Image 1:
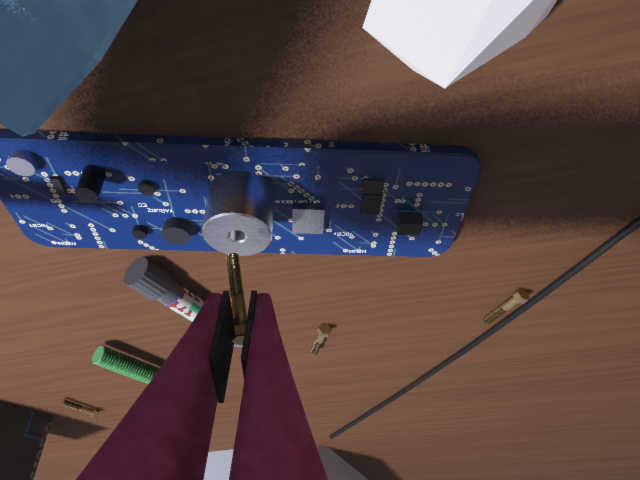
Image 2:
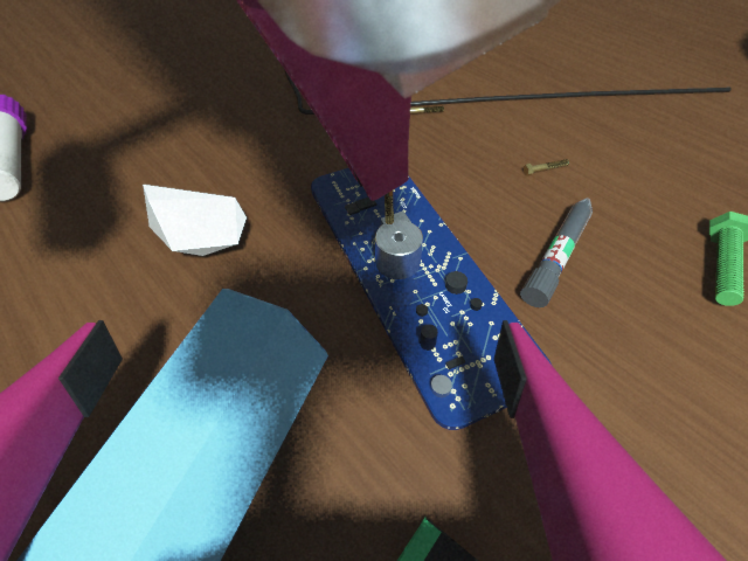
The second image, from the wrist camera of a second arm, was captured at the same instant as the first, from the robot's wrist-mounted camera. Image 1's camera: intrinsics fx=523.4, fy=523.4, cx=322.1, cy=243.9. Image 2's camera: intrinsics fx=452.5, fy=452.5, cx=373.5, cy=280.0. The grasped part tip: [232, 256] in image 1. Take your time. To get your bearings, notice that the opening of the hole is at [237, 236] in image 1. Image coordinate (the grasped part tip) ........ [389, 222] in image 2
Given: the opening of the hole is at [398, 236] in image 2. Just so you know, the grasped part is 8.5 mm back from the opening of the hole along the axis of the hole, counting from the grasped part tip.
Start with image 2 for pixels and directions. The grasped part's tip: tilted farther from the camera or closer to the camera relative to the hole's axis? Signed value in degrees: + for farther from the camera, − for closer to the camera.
-12

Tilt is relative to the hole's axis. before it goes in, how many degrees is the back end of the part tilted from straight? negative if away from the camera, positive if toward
-12°

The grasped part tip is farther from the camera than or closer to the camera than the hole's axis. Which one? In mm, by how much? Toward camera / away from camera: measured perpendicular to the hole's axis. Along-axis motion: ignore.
Closer, 1.5 mm

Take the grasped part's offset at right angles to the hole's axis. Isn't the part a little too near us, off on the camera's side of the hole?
Yes
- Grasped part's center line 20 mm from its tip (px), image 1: [242, 335]
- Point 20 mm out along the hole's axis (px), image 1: [228, 307]
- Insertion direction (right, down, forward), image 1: [0.00, -0.80, 0.60]
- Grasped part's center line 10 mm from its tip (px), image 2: [388, 196]
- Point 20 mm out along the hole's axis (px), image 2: [400, 193]
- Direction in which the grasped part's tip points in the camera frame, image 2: [0.05, 0.76, 0.65]
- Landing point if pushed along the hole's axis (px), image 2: [389, 239]
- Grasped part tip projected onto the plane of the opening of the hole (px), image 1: [236, 227]

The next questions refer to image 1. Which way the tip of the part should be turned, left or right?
It should be turned to the right.

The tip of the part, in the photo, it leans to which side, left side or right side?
left
